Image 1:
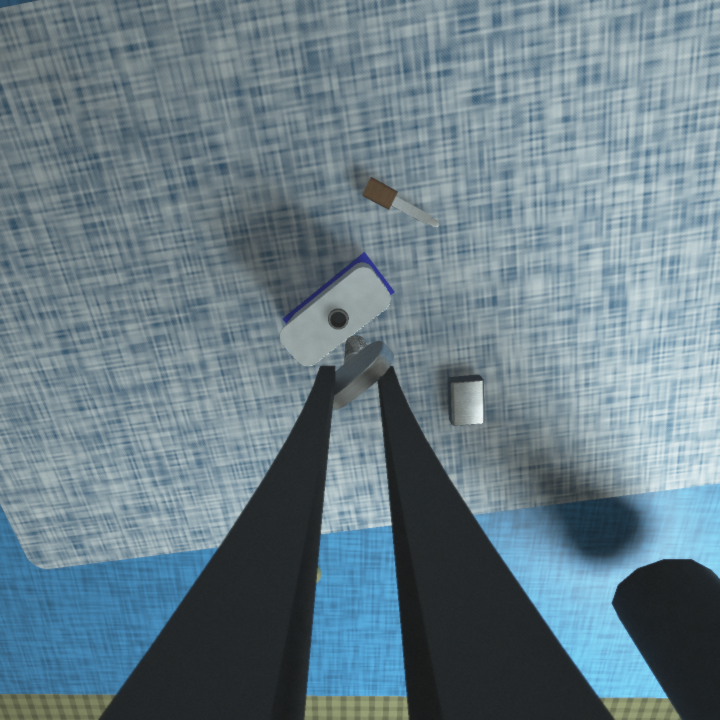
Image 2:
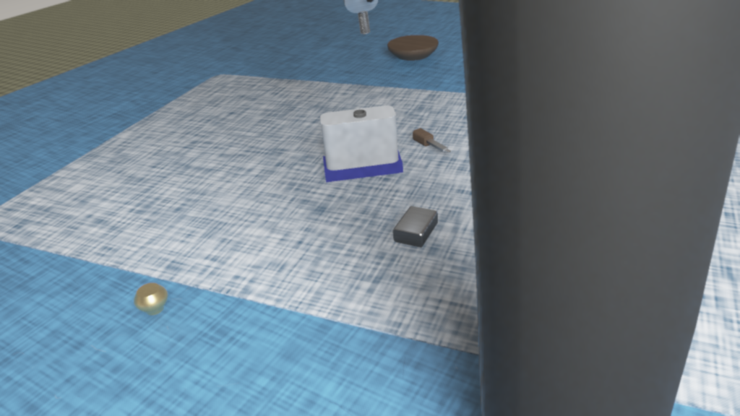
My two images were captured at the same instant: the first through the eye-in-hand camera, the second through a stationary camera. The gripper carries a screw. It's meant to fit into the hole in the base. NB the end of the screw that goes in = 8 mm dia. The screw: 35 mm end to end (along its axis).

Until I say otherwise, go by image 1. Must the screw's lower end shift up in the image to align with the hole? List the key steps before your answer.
Tip at (355, 344), hole at (338, 319)
Gap along the axis ≈ 67.4 mm
Pushed straight in, it lands at (356, 312)
Its miss has a component of 7.6 px up in the image
Scale that way ≈ 1.84 px/mm
Offset = 7.6 / 1.84 = 4.1 mm
Answer: no
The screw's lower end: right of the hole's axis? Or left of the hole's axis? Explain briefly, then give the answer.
Tip at (355, 344), hole at (338, 319)
Gap along the axis ≈ 67.4 mm
Pushed straight in, it lands at (356, 312)
Its miss has a component of 18.1 px right
Scale that way ≈ 1.87 px/mm
Offset = 18.1 / 1.87 = 9.7 mm
Answer: right
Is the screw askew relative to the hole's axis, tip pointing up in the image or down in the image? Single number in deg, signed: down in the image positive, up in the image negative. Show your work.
Tip at (355, 344)
30 mm back along its center line: (355, 380)
If it were straight, that would be at (355, 371)
The difference has a component of 8.8 px down in the image
At about 3.22 px/mm, that's 8.8 / 3.22 = 2.7 mm
Its tail end leans asin(2.7 / 30) = 5° that way, so its tip points up in the image
Answer: -5
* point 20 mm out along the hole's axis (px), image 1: (336, 327)
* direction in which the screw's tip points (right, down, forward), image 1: [0.00, -0.37, 0.93]
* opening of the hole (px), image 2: (359, 111)
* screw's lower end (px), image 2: (365, 32)
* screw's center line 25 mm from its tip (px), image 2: (361, 0)
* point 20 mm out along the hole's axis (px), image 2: (357, 89)
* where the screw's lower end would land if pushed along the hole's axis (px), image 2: (371, 111)
